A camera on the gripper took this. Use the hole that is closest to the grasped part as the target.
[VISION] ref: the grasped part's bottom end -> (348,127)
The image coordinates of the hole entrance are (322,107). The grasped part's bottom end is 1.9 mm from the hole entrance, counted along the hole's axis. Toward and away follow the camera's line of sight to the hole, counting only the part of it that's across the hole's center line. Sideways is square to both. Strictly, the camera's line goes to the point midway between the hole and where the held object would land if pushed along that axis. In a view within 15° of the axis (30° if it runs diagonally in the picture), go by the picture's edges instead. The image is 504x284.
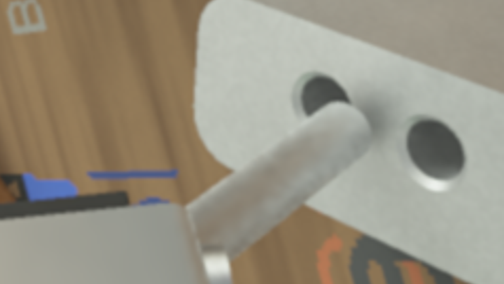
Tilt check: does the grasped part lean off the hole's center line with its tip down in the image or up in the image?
up
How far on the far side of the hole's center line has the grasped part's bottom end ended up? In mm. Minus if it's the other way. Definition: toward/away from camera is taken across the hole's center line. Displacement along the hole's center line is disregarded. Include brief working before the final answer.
Tip at (348,127), hole at (322,107)
Gap along the axis ≈ 1.9 mm
Pushed straight in, it lands at (358,122)
Its miss has a component of 23.4 px towards the camera
Scale that way ≈ 6.96 px/mm
Offset = 23.4 / 6.96 = 3.4 mm
So: -3.4
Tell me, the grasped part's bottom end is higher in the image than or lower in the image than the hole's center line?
lower
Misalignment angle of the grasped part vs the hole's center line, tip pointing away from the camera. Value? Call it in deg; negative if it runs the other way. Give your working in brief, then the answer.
If it were straight, the grasped part would be seen about 41° from end-on
It's seen about 38° from end-on
Its back end leans 41 - 38 = 3° towards the camera, so its tip points away from the camera
So: +3
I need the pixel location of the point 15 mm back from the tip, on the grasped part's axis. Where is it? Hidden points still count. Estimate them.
(275,183)
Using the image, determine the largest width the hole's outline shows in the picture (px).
63
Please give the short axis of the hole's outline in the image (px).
46
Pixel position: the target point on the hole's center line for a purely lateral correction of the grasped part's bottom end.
(312,112)
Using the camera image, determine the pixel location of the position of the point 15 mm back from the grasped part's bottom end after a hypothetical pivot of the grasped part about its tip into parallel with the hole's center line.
(263,174)
